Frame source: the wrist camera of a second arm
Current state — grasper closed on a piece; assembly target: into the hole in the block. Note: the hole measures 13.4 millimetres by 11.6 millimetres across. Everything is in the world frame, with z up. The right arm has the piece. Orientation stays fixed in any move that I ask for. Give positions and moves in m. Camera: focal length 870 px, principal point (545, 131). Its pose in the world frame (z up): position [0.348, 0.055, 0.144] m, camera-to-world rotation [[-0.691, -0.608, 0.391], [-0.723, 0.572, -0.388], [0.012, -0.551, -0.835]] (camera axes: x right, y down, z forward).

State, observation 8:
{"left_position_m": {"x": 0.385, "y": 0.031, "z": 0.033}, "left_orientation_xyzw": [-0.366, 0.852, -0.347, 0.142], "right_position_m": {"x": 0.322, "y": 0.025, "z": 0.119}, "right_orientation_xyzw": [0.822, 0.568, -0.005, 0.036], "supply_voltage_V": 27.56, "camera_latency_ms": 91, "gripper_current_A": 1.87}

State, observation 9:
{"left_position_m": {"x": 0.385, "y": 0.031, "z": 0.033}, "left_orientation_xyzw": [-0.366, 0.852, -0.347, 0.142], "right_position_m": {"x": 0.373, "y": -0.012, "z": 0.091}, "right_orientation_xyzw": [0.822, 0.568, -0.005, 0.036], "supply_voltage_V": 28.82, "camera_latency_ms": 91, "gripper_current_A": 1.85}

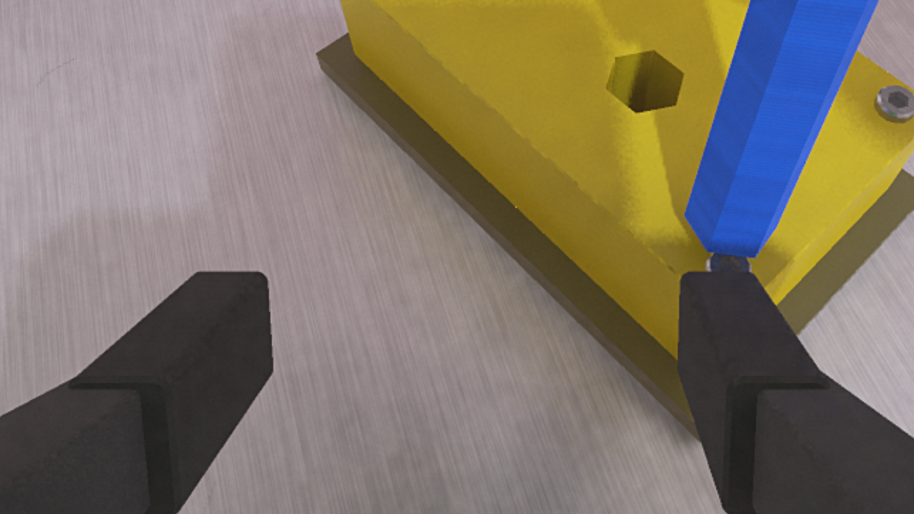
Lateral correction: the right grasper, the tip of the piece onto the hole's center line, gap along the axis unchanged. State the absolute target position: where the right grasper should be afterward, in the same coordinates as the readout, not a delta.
{"x": 0.400, "y": -0.024, "z": 0.091}
